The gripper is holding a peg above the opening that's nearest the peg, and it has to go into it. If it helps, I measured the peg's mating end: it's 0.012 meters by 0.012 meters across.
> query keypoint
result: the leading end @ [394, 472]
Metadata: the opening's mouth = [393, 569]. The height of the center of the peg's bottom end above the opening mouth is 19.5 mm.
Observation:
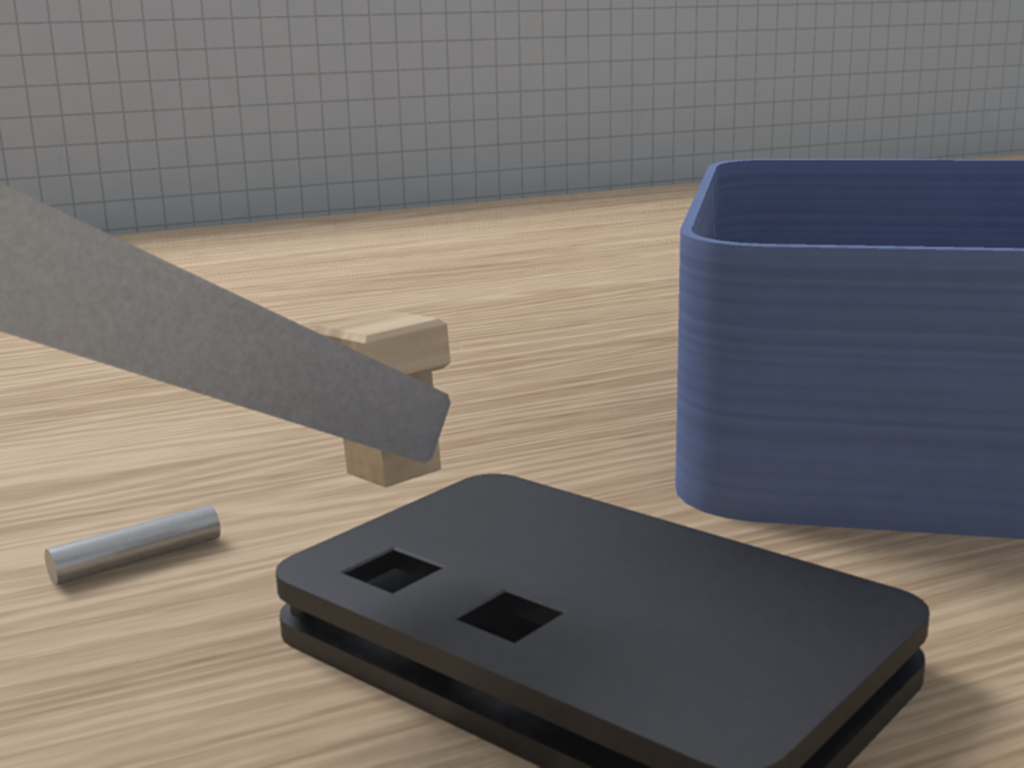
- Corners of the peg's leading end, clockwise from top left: [347, 474], [402, 457], [441, 469], [385, 488]
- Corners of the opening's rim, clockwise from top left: [342, 572], [393, 547], [444, 566], [392, 592]
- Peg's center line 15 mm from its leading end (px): [385, 390]
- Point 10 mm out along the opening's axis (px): [390, 518]
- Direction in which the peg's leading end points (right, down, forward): [0.08, 0.97, 0.25]
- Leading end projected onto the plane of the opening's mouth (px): [399, 572]

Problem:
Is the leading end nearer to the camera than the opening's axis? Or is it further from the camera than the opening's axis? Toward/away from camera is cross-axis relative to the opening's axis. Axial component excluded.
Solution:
Nearer

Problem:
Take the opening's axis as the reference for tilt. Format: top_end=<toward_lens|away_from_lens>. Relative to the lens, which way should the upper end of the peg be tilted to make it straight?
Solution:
top_end=toward_lens

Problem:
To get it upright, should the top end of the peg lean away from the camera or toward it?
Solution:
toward

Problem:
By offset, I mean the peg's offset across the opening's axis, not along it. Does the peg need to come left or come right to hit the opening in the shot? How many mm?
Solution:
Left, 1 mm

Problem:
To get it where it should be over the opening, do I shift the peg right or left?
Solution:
left

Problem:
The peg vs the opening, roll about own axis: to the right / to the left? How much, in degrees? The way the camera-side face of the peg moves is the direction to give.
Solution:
9 degrees left

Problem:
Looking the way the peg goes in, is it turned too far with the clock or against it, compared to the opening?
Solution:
With it

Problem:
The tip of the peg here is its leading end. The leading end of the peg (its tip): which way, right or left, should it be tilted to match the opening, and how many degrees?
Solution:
Left, 3°

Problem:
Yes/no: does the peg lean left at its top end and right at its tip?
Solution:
yes
